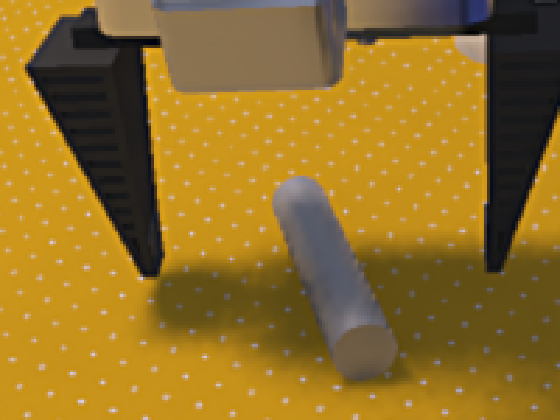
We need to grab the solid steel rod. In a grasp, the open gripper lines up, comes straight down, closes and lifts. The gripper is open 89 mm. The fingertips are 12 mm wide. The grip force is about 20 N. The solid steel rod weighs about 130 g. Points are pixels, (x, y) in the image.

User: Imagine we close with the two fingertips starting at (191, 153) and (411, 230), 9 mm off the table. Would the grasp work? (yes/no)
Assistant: no
